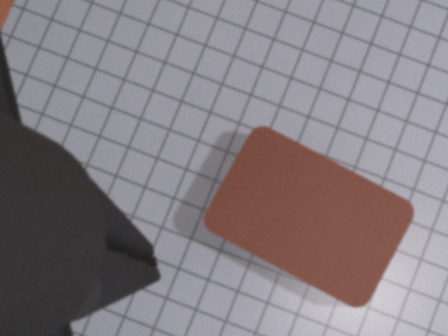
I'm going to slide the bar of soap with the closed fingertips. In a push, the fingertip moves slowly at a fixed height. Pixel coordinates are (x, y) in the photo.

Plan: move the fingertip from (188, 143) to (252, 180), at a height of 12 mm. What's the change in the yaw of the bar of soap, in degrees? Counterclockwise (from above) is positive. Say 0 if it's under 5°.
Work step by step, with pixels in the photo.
In the photo, it goes mostly right.
The center of mass is at (311, 219).
The push's line passes through the center of mass.
Pushing right, through the center of mass, slides it with almost no turn.
Answer: 0
